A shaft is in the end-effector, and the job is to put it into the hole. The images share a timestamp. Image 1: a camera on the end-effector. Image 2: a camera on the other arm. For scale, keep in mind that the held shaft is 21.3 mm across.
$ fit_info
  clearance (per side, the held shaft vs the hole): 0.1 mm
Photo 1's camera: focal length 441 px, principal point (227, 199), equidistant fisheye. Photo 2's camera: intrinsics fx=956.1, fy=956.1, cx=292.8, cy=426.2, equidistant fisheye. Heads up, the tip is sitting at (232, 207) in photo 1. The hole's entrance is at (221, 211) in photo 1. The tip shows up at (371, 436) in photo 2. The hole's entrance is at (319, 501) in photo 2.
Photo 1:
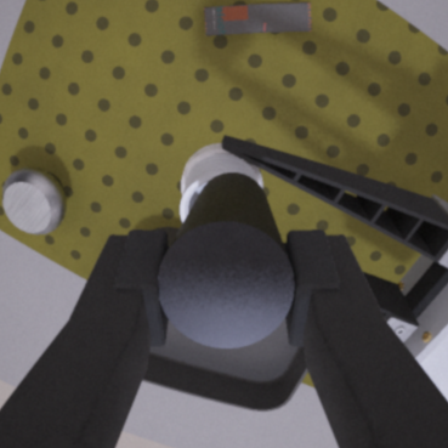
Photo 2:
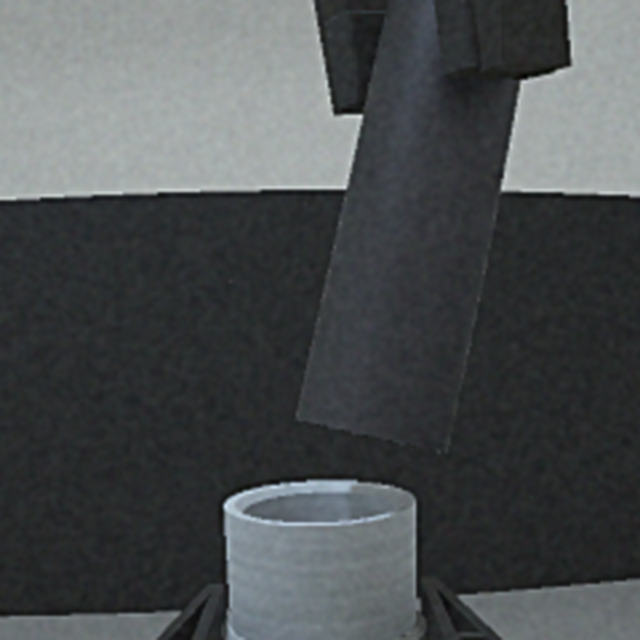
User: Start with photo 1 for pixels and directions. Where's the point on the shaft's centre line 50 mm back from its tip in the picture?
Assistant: (228, 258)

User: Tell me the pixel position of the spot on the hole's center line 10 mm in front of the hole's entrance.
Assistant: (220, 227)

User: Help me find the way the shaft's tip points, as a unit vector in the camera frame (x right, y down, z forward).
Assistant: [0.03, -0.17, 0.98]

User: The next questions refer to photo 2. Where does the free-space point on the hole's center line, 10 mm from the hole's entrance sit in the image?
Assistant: (317, 430)

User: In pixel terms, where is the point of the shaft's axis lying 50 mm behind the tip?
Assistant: (443, 95)

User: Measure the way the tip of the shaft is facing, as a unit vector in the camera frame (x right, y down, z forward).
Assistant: [-0.22, 0.98, 0.00]

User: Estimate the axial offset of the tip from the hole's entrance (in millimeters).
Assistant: 9 mm

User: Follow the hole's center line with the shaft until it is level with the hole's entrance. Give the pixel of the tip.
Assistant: (372, 500)

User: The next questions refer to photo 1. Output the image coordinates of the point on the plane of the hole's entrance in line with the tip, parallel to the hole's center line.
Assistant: (232, 194)

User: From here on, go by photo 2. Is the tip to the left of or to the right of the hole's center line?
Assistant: right

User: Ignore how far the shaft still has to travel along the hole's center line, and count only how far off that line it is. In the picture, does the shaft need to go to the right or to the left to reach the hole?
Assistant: It needs to go to the left.

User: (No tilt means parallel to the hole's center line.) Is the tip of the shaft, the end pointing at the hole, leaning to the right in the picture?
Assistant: No

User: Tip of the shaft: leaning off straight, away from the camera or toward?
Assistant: Toward

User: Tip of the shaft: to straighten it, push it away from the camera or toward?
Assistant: Away
